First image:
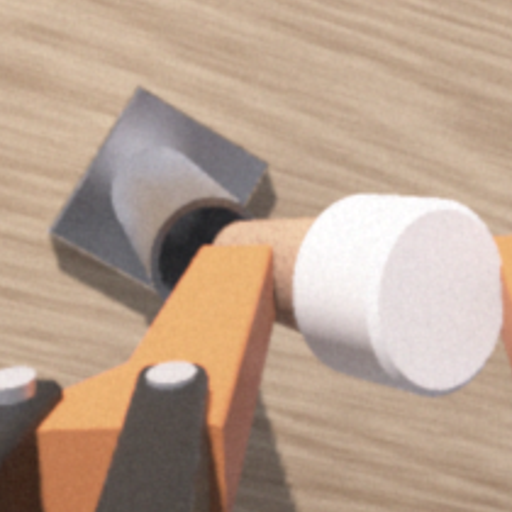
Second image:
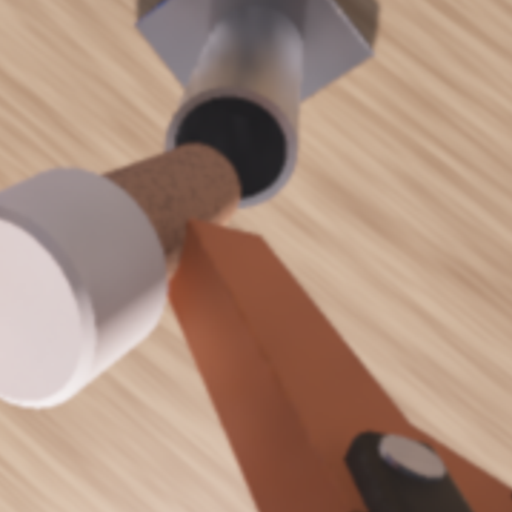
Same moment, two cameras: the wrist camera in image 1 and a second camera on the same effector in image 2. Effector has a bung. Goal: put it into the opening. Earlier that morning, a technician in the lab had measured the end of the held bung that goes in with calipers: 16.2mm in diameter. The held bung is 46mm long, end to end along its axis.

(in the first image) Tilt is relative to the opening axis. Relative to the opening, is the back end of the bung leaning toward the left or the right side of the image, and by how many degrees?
Toward the right side, 19 degrees
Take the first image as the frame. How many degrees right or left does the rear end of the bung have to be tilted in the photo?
19° left.
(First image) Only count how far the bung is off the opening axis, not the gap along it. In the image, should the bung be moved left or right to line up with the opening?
Left
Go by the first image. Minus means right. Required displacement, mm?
2.6 mm
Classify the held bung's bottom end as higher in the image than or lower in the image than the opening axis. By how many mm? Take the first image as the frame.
2.1 mm higher
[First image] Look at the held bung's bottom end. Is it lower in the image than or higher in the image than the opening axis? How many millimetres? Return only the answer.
2.1 mm higher
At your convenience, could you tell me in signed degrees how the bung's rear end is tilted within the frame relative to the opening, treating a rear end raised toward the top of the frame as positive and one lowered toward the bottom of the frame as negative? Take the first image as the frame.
+6°
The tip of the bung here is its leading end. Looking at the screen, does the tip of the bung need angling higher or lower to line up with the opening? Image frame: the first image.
Higher
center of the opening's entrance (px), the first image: (209, 257)
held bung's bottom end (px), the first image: (243, 263)
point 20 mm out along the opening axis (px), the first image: (233, 287)
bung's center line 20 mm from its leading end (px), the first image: (317, 275)
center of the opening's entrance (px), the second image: (229, 148)
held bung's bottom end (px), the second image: (198, 186)
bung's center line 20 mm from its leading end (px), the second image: (126, 230)
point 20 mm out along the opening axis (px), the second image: (218, 195)
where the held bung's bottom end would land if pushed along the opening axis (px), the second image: (208, 153)
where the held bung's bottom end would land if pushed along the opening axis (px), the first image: (225, 243)
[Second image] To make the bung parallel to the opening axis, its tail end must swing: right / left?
right
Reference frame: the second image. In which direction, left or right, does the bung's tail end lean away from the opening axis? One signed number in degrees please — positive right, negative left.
-20
